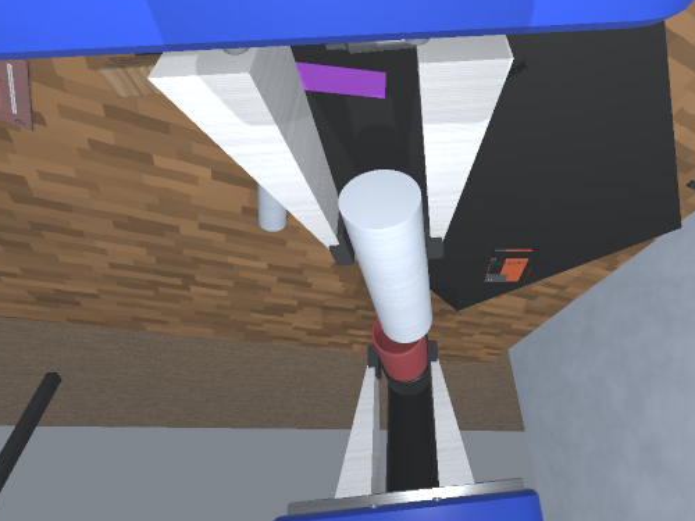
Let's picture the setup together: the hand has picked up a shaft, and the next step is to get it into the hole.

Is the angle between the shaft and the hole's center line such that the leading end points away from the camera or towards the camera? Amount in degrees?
away, 1°
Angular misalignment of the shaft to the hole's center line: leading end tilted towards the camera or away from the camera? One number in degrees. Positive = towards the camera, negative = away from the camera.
-1
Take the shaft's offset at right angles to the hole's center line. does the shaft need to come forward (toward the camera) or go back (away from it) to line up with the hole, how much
back, 4.1 mm
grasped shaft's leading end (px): (406, 318)
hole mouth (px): (397, 330)
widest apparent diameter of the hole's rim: 49 px
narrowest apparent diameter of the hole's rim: 43 px
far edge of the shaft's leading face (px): (401, 297)
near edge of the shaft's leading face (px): (412, 341)
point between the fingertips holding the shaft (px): (390, 245)
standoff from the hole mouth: 20.0 mm
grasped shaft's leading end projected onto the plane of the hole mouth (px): (409, 333)
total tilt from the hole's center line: 1°
